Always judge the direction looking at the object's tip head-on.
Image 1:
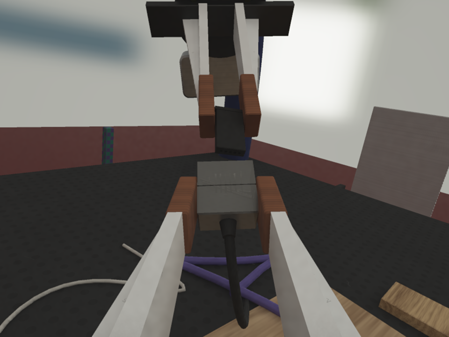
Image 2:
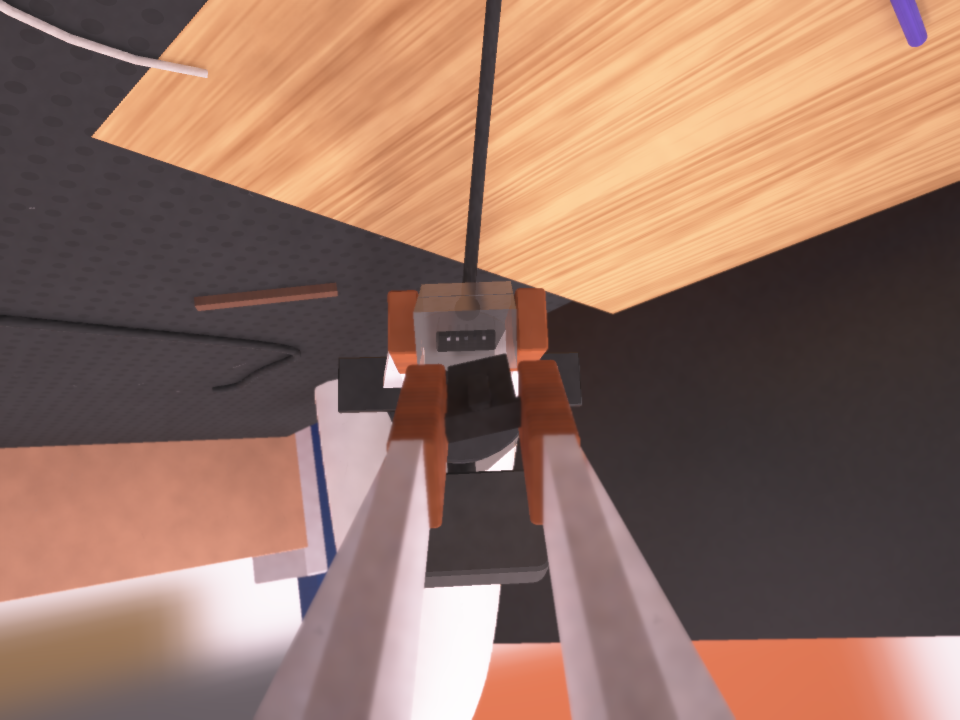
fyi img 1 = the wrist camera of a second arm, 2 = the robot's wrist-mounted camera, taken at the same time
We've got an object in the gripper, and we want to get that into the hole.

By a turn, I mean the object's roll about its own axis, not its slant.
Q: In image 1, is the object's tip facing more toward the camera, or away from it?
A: toward
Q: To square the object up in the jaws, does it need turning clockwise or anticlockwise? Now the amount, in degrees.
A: 11° anticlockwise
